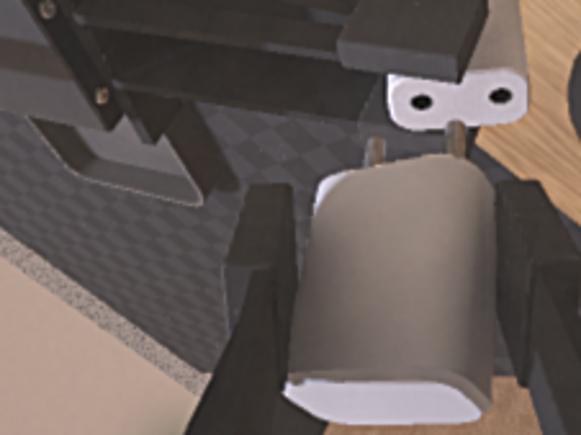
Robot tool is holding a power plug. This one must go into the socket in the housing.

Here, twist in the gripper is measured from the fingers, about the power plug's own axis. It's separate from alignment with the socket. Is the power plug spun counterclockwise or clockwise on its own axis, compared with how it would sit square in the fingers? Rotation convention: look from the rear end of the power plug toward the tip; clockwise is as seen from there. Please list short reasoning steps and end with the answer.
Across its tip, its midline runs from [369, 142] to [465, 122]
Square in the fingers, that would run from [363, 127] to [468, 138]
So it's rolled about 28° counterclockwise
Final answer: counterclockwise
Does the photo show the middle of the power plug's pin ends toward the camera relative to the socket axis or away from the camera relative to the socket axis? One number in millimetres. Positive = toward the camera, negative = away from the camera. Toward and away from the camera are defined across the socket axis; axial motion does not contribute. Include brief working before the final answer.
Tip at [415, 132], socket at [460, 99]
Gap along the axis ≈ 17.9 mm
Pushed straight in, it lands at [416, 75]
Its miss has a component of 25.5 px toward the camera
Scale that way ≈ 2.98 px/mm
Offset = 25.5 / 2.98 = 8.6 mm
Final answer: 8.6
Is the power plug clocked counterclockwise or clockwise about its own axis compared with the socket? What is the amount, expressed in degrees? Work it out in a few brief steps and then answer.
Across its tip, its midline runs from [369, 142] to [465, 122]
Matched to the socket, that would run from [363, 132] to [469, 133]
So it's rolled about 18° counterclockwise
Final answer: counterclockwise, 18°
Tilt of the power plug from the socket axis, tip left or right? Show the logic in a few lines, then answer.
Tip at [415, 132]
50 mm back along its center line: [388, 351]
If it were straight, that would be at [414, 347]
The difference has a component of 26.9 px left
At about 5.64 px/mm, that's 26.9 / 5.64 = 4.8 mm
Its rear end leans asin(4.8 / 50) = 6° that way, so its tip points right
Final answer: right
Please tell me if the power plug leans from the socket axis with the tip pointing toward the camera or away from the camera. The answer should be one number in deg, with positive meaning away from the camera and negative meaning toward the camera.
-3
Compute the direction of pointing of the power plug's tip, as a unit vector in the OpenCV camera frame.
[0.13, -0.80, 0.58]
